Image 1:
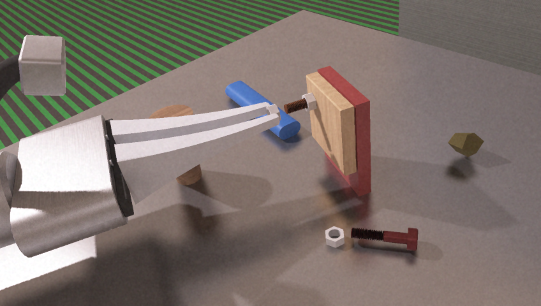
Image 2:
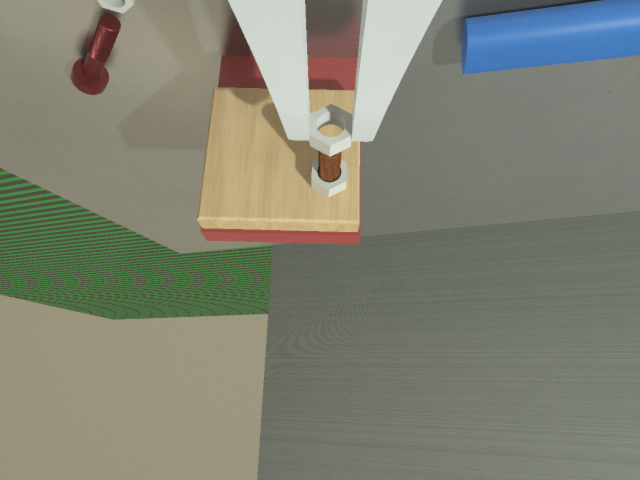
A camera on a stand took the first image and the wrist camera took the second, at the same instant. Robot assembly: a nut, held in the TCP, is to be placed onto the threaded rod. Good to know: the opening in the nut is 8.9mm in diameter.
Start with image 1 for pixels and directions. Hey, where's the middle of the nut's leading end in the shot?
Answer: (277, 112)
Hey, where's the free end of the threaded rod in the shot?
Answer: (285, 109)
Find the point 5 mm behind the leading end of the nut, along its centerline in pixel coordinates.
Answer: (271, 114)
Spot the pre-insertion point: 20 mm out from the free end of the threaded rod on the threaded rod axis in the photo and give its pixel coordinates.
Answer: (261, 117)
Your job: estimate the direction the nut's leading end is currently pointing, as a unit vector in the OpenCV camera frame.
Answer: [0.93, -0.32, 0.20]
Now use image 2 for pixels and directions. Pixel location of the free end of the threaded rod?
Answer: (330, 147)
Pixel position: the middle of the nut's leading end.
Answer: (330, 136)
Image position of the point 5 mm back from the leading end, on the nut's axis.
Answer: (330, 127)
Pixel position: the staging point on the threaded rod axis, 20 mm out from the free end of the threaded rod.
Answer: (331, 112)
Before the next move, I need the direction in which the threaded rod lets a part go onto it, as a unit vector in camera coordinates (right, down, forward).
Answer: [0.00, 0.33, 0.94]
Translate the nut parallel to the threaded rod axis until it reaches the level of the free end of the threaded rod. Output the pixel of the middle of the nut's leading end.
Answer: (330, 147)
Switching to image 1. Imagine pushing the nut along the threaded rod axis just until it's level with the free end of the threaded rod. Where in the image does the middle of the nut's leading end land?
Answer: (285, 109)
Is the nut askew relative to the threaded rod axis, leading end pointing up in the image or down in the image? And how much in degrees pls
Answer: 0 degrees
